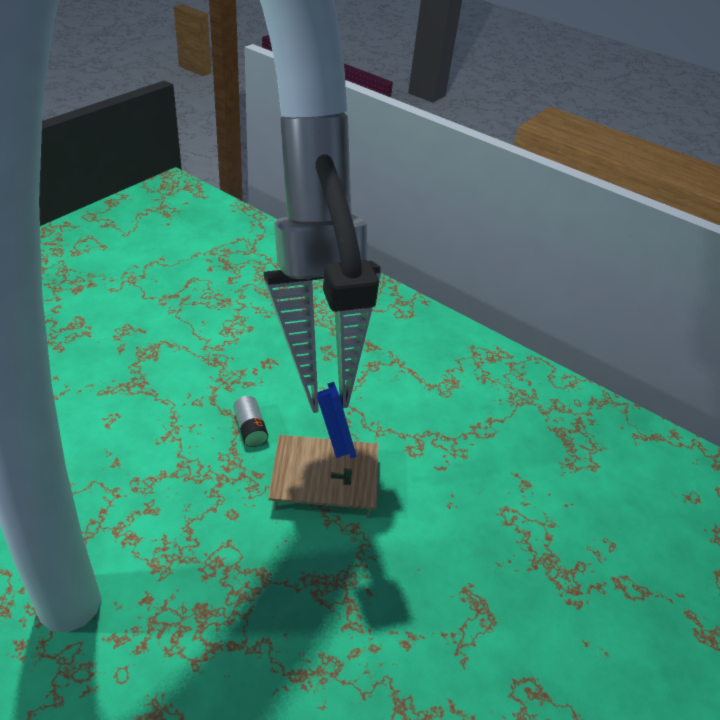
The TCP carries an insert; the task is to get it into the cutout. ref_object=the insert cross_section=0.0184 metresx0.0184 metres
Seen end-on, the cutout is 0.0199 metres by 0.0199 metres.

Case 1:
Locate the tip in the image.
(344, 452)
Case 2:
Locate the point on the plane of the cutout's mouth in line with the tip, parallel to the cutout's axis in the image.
(342, 476)
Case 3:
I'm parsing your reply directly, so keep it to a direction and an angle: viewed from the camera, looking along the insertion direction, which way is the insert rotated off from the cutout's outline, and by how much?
counterclockwise 19°
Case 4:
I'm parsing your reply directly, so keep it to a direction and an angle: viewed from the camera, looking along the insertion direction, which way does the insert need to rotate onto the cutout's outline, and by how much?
clockwise 19°
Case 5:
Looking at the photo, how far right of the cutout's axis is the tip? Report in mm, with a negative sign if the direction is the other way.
0.6
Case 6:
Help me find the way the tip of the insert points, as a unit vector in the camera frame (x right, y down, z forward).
[0.17, 0.72, 0.67]
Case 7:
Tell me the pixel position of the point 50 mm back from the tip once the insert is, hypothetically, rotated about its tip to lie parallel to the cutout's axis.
(348, 417)
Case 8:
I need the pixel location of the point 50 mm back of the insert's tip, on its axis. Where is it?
(334, 417)
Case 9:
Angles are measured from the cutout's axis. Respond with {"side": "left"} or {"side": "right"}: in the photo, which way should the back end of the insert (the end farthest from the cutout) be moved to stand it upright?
{"side": "right"}
